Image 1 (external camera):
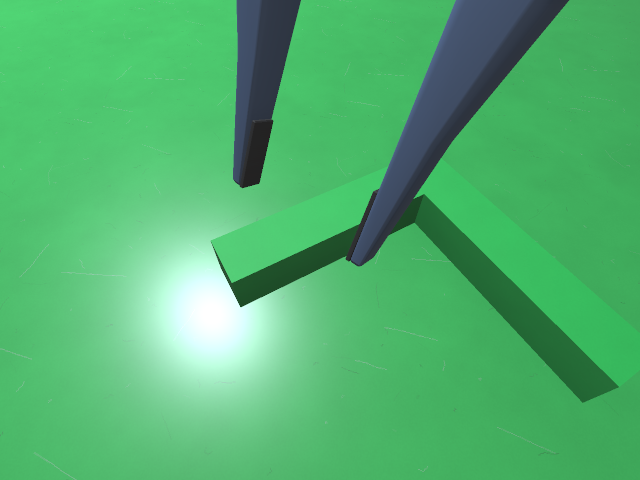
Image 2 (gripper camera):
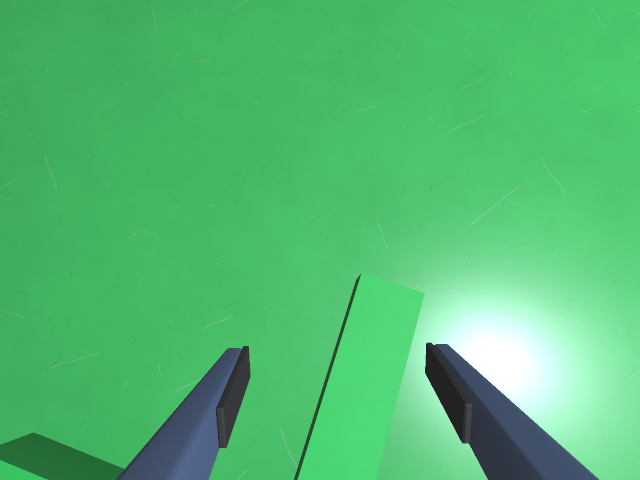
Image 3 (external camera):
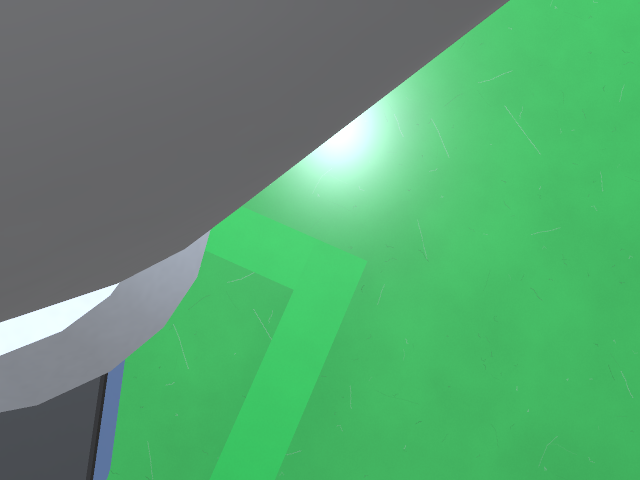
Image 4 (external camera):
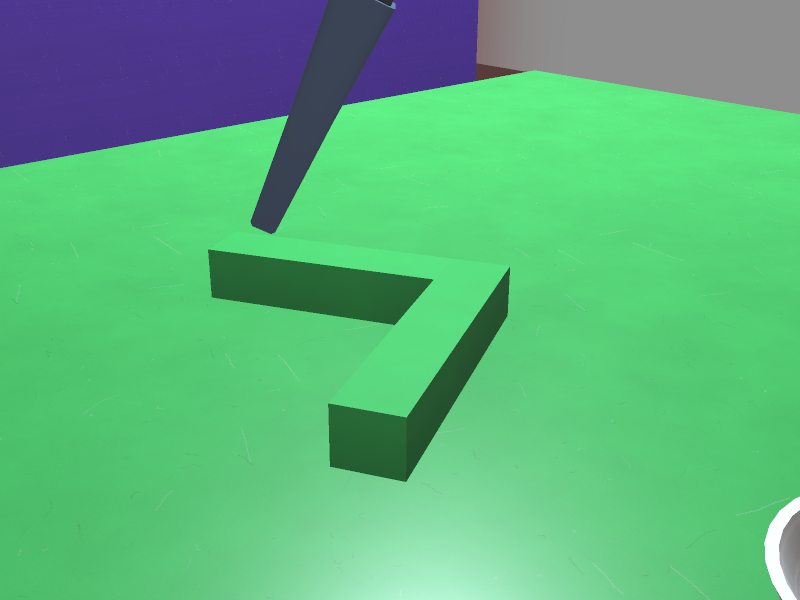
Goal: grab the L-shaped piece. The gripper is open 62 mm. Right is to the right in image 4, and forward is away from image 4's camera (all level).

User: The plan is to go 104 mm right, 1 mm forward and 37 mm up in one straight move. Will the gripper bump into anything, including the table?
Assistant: No
